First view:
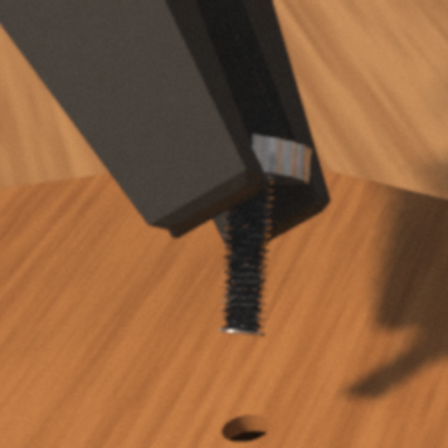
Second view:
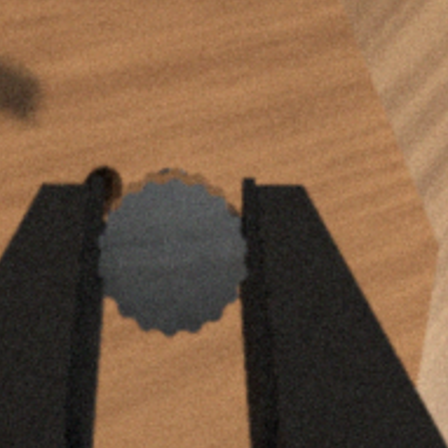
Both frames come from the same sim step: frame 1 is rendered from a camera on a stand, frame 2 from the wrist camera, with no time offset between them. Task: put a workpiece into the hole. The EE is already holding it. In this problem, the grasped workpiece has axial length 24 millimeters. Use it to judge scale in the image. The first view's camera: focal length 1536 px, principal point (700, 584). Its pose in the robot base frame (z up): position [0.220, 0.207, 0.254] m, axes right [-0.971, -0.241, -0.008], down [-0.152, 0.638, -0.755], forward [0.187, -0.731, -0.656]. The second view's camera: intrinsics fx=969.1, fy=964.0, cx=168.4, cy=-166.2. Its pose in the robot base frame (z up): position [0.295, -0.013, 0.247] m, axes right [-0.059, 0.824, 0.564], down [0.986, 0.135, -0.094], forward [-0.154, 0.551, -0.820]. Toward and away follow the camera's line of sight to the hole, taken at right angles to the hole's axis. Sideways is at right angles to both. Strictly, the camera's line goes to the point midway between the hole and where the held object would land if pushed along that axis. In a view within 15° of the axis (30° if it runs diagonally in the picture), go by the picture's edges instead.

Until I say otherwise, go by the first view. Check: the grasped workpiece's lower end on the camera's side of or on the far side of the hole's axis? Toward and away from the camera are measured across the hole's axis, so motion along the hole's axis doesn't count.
Camera's side
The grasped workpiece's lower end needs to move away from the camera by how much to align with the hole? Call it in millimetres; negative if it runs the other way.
2.0
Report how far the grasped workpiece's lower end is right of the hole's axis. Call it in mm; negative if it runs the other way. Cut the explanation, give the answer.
2.3
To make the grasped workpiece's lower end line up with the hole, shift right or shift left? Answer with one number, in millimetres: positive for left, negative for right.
2.3
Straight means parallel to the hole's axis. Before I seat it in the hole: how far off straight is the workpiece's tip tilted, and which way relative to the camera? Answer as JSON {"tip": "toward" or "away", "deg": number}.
{"tip": "toward", "deg": 31}
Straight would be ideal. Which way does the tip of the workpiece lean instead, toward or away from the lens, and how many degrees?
Toward the lens, 31°
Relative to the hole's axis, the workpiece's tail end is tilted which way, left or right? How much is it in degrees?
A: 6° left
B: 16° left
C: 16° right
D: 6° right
C
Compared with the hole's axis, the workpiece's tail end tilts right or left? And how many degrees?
Right, 16°
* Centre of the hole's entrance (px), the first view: (246, 428)
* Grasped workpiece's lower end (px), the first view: (241, 334)
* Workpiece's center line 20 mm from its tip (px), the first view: (250, 175)
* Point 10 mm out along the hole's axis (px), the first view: (230, 365)
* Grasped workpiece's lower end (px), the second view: (172, 192)
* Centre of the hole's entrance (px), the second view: (101, 191)
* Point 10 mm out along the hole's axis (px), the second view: (143, 208)
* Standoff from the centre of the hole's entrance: 15.5 mm
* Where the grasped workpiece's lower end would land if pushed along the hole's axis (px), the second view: (106, 167)
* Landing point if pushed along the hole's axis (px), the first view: (265, 433)
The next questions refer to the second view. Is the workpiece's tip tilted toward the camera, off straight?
No.
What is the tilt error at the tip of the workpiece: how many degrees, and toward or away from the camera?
32° away from the camera
